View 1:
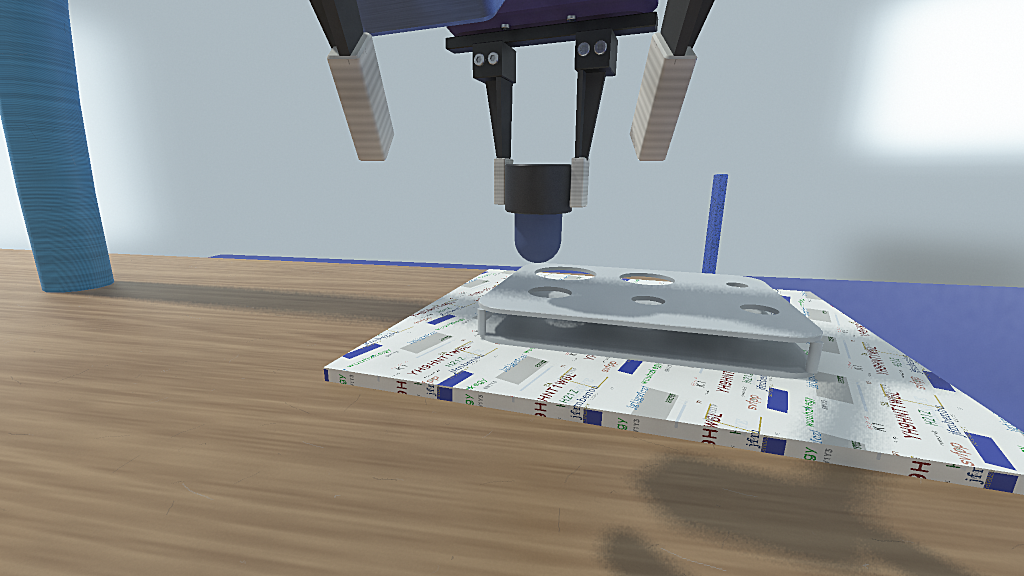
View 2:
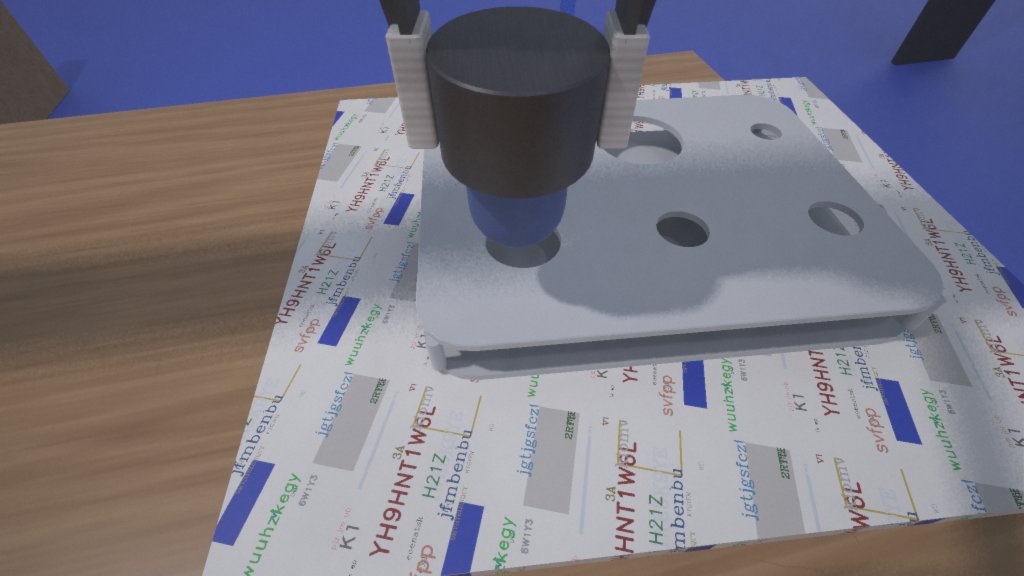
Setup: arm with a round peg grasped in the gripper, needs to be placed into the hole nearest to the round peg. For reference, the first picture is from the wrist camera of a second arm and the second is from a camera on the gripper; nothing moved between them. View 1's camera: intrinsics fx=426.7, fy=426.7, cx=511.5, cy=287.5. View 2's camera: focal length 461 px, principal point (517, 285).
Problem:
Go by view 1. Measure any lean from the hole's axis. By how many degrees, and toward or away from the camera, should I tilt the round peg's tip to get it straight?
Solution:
2.4 degrees, toward the camera.
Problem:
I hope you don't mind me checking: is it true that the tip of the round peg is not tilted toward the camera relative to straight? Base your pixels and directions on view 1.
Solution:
Yes
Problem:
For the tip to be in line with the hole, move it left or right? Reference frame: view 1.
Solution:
right
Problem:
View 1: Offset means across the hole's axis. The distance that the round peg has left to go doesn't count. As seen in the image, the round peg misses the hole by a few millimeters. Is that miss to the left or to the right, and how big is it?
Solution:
To the left, 8 mm
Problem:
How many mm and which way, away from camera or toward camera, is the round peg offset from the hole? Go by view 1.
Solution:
19 mm toward the camera.
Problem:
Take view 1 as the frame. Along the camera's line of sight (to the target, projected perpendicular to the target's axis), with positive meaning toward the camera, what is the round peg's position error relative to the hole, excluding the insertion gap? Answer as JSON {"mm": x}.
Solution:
{"mm": 19}
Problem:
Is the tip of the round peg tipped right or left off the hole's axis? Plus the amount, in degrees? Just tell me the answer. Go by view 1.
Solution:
0.3° right
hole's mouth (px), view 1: (550, 292)
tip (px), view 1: (537, 262)
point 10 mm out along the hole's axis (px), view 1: (550, 276)
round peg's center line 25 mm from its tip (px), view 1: (538, 219)
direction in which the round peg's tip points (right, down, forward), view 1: [0.00, 0.96, 0.29]
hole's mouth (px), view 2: (522, 239)
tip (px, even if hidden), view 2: (516, 232)
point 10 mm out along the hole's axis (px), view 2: (523, 219)
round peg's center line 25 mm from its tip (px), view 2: (517, 164)
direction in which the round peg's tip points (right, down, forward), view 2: [-0.01, 0.61, 0.79]
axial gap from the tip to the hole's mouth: 23 mm
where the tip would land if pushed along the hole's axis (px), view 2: (516, 282)
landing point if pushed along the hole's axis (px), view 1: (536, 299)
